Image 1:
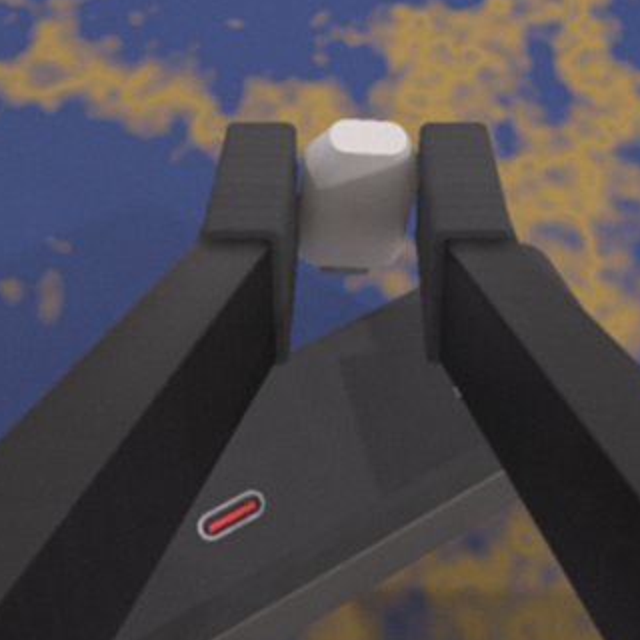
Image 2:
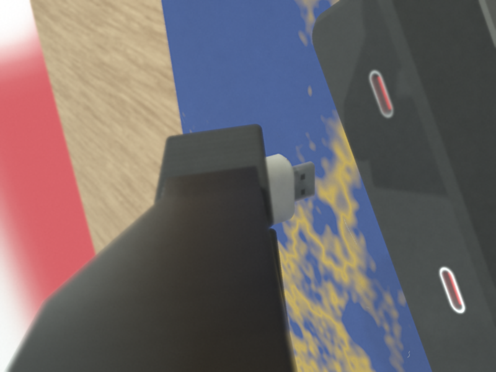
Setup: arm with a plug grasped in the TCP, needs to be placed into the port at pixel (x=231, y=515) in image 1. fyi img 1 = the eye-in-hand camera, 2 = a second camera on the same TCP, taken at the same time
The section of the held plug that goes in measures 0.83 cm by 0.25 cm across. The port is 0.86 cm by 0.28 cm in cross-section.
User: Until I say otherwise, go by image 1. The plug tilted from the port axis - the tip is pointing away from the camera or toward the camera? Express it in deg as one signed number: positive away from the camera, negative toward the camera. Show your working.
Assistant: If it were straight, the plug would be seen about 25° from end-on
It's seen about 28° from end-on
Its tail end leans 28 - 25 = 3° away from the camera, so its tip points toward the camera
Final answer: -3
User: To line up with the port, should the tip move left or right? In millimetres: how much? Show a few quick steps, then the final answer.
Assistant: Tip at (342, 267), port at (231, 515)
Gap along the axis ≈ 7.8 mm
Pushed straight in, it lands at (341, 289)
Its miss has a component of 127.5 px right
Scale that way ≈ 6.97 px/mm
Offset = 127.5 / 6.97 = 18.3 mm
Final answer: 18.3 mm left
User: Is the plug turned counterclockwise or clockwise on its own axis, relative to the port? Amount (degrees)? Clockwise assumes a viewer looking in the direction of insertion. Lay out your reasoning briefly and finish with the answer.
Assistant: Across its tip, its midline runs from (314, 266) to (370, 268)
Matched to the port, that would run from (317, 278) to (366, 256)
So it's rolled about 29° clockwise
Final answer: 29 degrees clockwise
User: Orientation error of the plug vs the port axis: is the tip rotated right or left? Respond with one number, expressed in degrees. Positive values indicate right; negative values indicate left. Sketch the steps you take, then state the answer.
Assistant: Tip at (342, 267)
30 mm back along its center line: (365, 153)
If it were straight, that would be at (346, 162)
The difference has a component of 19.4 px right
At about 8.17 px/mm, that's 19.4 / 8.17 = 2.4 mm
Its tail end leans asin(2.4 / 30) = 5° that way, so its tip points left
Final answer: -5
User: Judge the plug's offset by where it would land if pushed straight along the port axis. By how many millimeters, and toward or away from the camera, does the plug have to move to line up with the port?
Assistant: 31.5 mm toward the camera.
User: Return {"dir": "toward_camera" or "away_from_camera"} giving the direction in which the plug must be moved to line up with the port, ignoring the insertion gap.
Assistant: {"dir": "toward_camera"}
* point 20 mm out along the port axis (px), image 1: (219, 478)
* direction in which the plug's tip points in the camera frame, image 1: [-0.13, 0.55, 0.82]
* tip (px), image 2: (312, 178)
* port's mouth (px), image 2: (452, 290)
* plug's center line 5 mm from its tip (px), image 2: (293, 184)
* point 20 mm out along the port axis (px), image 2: (373, 334)
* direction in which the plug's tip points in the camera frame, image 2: [0.87, -0.25, 0.41]
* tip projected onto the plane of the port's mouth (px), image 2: (340, 167)
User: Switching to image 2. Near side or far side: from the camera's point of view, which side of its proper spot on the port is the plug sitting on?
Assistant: Far side
